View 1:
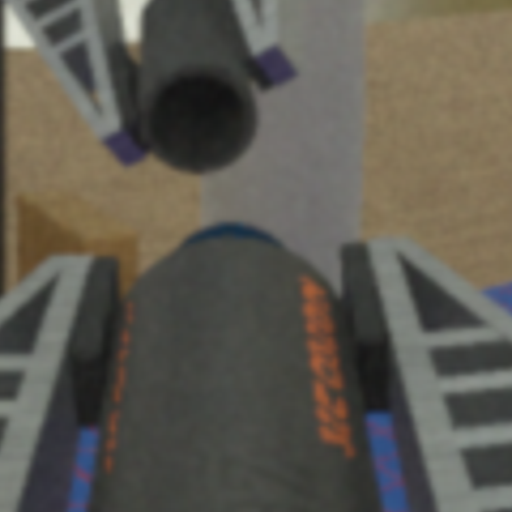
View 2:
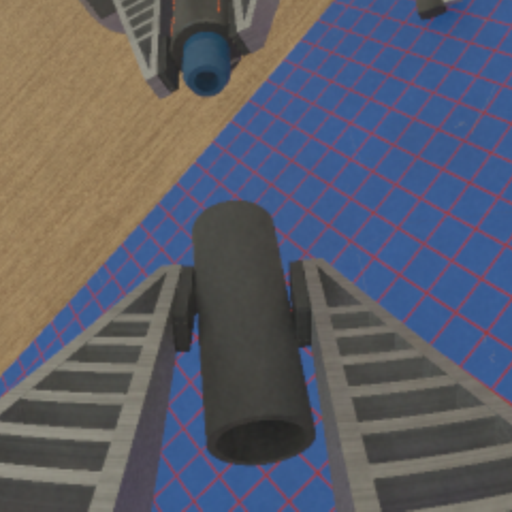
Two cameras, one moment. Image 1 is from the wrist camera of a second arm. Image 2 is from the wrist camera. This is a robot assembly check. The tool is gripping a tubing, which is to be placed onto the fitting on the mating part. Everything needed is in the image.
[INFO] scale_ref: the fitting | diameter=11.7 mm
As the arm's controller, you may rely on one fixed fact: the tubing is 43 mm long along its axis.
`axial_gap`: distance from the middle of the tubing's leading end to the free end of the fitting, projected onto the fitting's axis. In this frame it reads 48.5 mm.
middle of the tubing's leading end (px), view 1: x=198, y=120
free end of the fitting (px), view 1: x=230, y=268
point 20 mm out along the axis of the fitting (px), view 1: x=229, y=186
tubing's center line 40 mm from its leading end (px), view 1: x=186, y=32
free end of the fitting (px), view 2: x=206, y=81
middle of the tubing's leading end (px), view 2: x=233, y=229
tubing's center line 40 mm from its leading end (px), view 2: x=258, y=422
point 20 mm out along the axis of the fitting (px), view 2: x=207, y=133
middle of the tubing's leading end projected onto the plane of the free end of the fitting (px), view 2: x=224, y=80
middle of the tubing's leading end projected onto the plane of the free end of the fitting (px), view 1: x=190, y=291
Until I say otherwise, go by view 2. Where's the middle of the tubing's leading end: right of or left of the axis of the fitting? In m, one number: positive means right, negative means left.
0.004
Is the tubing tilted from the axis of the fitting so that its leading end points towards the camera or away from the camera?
away
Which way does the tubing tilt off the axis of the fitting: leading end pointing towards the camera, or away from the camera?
away
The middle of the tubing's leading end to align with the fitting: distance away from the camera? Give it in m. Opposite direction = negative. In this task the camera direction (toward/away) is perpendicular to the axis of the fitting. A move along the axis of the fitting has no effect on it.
0.000
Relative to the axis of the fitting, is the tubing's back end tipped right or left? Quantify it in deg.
right, 3 deg
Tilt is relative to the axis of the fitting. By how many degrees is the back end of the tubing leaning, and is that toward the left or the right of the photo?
3°, toward the right.
